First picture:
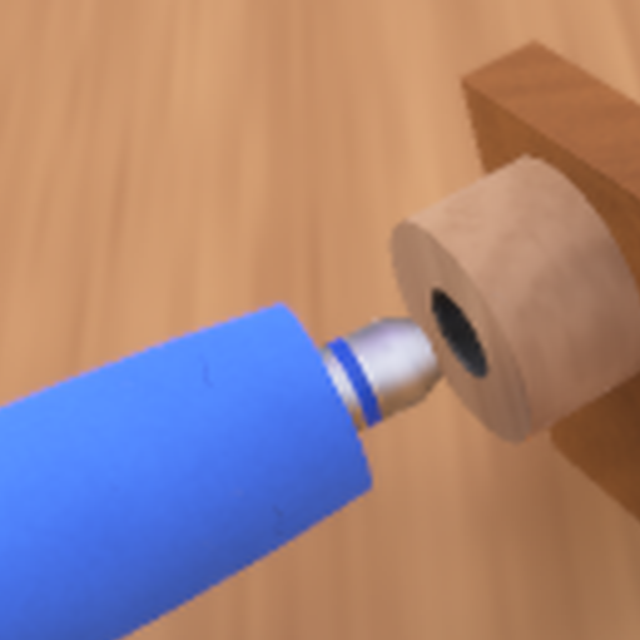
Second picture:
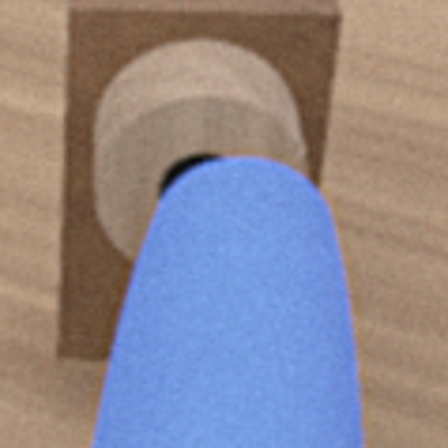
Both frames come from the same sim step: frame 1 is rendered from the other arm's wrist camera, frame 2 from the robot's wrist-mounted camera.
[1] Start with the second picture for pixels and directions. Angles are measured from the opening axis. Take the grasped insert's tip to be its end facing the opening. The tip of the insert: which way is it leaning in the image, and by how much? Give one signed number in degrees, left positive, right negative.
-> -6°

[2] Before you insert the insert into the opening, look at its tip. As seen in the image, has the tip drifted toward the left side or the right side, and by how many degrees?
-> The right side, 6 degrees

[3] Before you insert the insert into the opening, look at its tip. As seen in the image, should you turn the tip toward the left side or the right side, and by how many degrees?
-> The left side, 6 degrees

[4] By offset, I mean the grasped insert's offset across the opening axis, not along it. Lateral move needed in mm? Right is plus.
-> -4 mm

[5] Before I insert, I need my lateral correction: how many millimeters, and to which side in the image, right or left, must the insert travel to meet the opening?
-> 4 mm, left

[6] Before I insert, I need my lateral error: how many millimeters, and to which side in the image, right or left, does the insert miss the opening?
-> 4 mm, right

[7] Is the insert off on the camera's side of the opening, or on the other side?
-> the camera's side

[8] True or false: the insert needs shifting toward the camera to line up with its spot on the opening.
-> False

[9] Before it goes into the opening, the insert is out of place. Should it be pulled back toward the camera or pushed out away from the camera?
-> Pushed out
